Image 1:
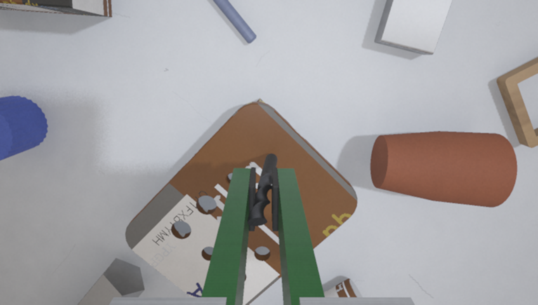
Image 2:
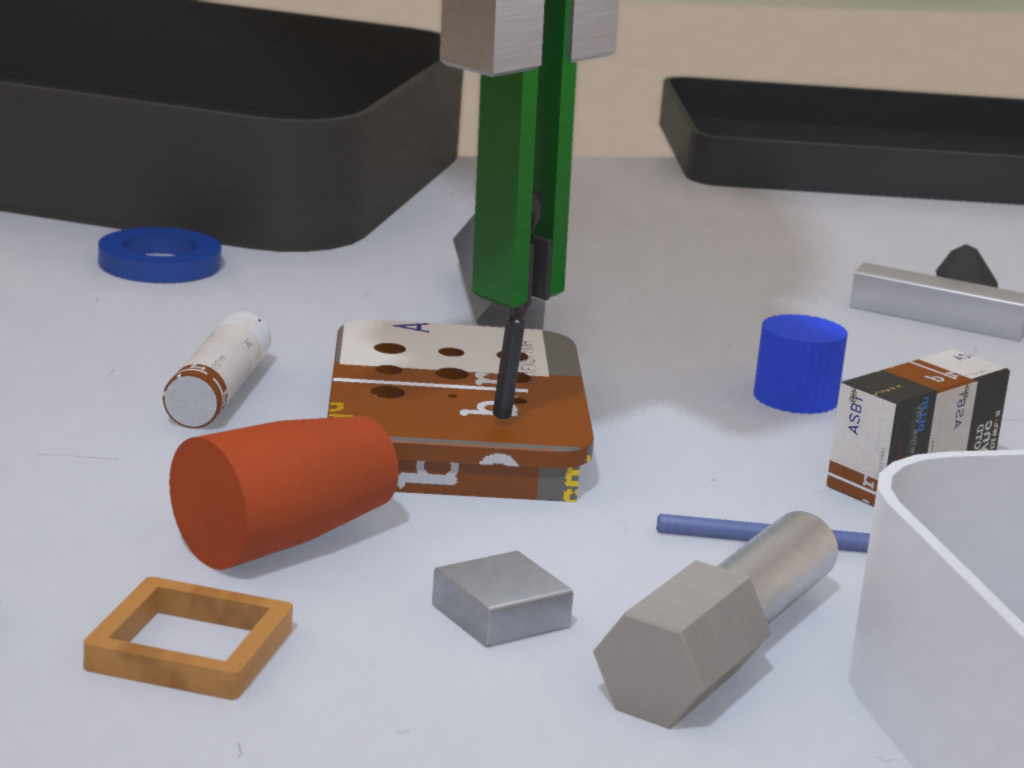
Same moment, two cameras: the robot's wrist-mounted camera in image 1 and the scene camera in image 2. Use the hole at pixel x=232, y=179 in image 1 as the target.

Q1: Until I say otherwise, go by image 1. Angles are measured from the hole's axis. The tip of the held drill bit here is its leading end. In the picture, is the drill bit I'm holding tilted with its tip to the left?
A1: No

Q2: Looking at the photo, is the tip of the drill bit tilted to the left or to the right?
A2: To the right.

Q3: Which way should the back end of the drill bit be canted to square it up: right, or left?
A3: It should be canted right.

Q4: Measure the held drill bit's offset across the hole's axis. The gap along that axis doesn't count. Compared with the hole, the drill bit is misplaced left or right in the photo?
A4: Right

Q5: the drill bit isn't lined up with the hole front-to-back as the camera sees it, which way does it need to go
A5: back, away from the camera

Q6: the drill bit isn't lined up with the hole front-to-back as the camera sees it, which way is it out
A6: forward, toward the camera
